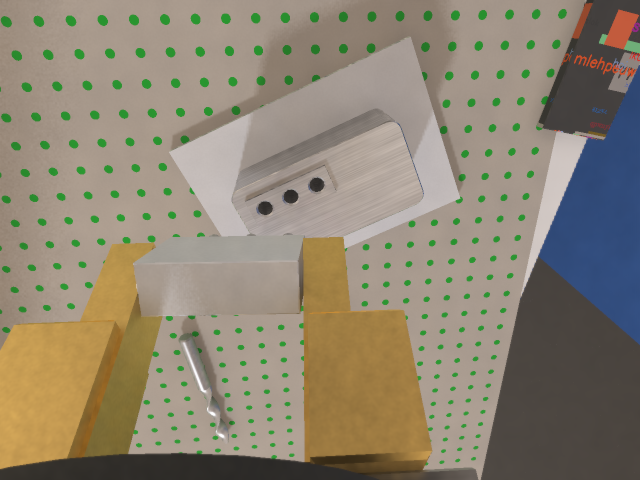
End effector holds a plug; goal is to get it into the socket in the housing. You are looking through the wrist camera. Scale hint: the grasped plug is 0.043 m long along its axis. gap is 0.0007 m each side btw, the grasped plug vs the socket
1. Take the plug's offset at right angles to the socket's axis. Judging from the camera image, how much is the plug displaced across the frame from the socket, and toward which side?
13.8 mm toward the left

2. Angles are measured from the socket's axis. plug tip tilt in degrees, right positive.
7

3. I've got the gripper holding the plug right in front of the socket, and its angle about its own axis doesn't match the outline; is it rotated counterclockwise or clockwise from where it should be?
It's rotated 23° clockwise from where it should be.

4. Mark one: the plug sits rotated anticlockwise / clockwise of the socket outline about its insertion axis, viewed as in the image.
clockwise

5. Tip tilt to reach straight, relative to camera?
11° toward the camera.

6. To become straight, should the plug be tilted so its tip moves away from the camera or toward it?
It should be tilted so its tip moves toward the camera.

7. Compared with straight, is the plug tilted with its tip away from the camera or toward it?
It's tilted with its tip away from the camera.
